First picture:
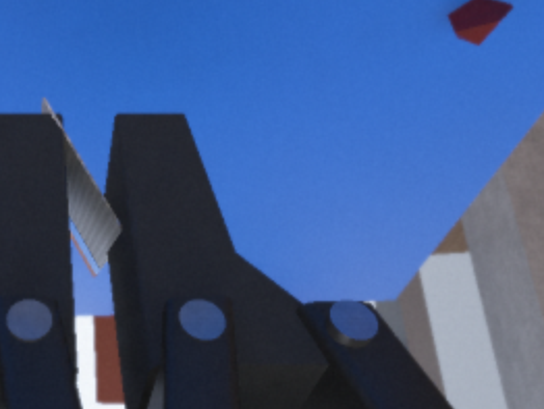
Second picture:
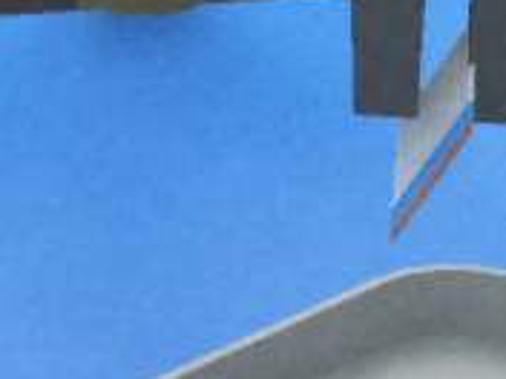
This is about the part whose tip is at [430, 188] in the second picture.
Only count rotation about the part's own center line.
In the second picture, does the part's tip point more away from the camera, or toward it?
Toward
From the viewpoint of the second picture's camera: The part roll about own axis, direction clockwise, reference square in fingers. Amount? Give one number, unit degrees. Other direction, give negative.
28
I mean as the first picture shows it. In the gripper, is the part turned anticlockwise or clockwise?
Anticlockwise
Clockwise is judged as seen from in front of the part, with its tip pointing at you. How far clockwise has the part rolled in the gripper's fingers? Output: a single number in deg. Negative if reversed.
28
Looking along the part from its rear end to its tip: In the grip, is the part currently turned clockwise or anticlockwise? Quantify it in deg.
28° anticlockwise
